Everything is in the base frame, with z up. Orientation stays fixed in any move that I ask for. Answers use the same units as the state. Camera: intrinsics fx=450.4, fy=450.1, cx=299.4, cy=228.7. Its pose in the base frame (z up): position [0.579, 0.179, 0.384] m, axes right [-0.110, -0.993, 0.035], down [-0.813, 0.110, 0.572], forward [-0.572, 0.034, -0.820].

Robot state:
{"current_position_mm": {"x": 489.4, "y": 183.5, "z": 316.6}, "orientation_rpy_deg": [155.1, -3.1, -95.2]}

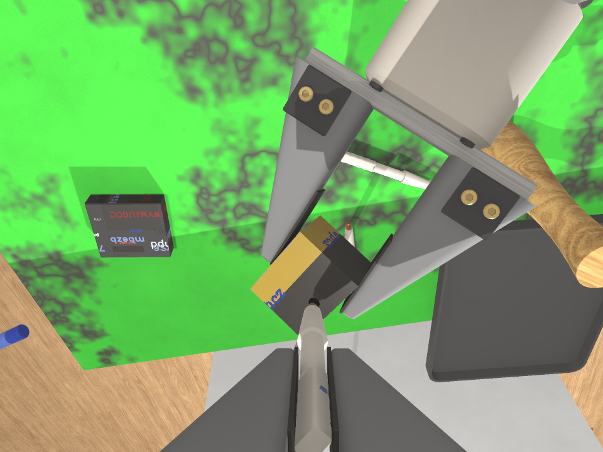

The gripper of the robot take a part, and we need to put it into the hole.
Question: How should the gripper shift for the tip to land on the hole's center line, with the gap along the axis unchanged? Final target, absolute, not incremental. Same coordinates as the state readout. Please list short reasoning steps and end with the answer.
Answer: Now at {"x": 489.4, "y": 183.5, "z": 316.6}
Move by {"x": -1.4, "y": 1.6, "z": -0.2}
x: 489.4 - 1.4 = 488.0
y: 183.5 + 1.6 = 185.1
z: 316.6 - 0.2 = 316.4
=> {"x": 488.0, "y": 185.1, "z": 316.4}
